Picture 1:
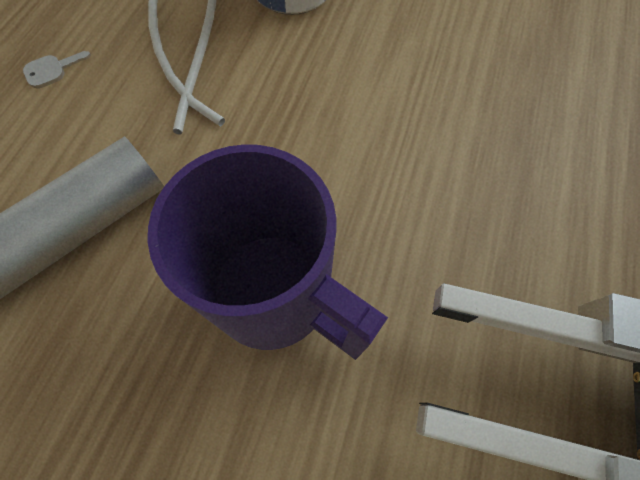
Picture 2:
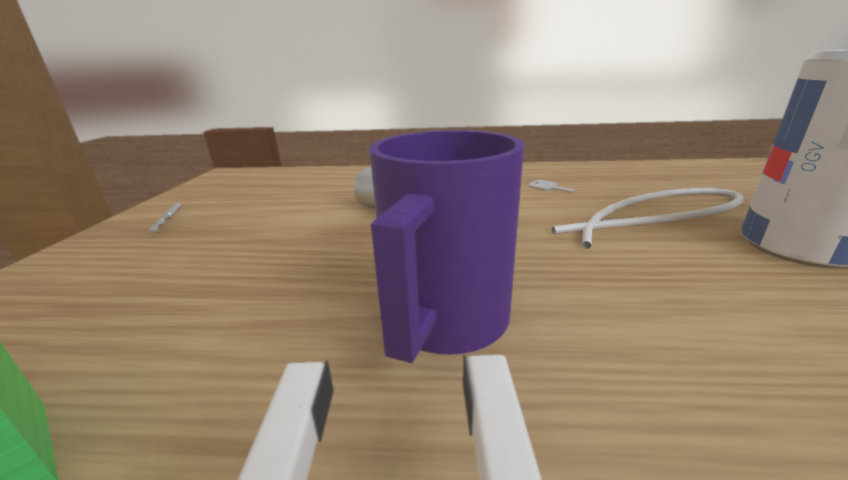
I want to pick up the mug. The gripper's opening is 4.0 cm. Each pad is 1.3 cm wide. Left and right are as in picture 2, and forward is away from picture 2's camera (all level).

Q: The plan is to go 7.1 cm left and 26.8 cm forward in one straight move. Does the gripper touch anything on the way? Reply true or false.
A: true
